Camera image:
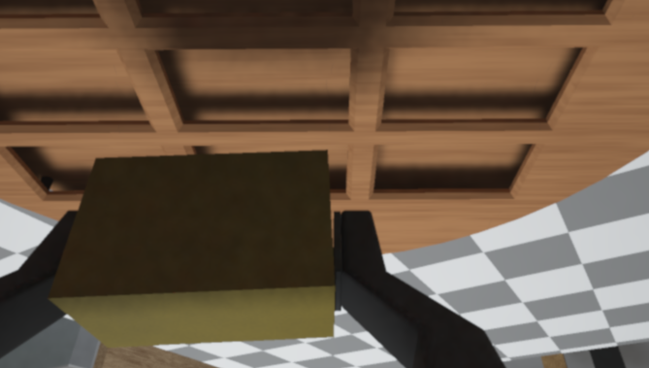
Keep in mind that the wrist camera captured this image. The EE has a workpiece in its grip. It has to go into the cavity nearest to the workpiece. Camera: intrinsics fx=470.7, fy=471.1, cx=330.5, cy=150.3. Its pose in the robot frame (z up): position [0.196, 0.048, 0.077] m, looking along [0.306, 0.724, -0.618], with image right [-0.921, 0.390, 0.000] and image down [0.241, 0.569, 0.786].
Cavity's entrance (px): (259, 94)
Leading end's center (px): (224, 190)
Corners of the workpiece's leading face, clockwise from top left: (95, 157), (327, 149), (328, 217), (137, 224)
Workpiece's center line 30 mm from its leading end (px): (211, 295)
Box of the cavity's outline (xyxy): [152, 53, 351, 128]
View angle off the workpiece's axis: 56 degrees
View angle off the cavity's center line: 46 degrees
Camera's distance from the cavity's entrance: 15.4 cm
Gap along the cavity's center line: 36 mm
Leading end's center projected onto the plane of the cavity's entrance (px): (239, 97)
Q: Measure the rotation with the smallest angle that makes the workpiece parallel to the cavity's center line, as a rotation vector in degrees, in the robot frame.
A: [0, 3, 0]
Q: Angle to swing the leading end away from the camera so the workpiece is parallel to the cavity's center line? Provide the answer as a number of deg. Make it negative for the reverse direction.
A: -1
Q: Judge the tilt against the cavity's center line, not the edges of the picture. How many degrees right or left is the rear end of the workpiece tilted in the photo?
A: 2° right.
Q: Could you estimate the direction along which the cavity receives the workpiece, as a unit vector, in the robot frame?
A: [0.00, 0.00, -1.00]
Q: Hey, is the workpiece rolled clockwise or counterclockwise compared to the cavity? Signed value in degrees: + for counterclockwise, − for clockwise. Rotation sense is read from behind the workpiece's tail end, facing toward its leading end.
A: 0
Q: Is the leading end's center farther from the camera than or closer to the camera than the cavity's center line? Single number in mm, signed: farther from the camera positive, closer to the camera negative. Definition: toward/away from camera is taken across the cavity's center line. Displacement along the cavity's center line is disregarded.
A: 3
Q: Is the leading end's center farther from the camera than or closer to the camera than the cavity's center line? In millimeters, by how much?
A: Farther, 3 mm
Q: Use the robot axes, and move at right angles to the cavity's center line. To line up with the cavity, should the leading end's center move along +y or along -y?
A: +y
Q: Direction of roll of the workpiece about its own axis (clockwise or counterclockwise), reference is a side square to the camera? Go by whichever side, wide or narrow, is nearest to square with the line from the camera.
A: Counterclockwise
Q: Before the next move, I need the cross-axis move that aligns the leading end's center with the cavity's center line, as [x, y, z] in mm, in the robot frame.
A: [-6.4, 1.3, 0.0]
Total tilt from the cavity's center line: 3 degrees
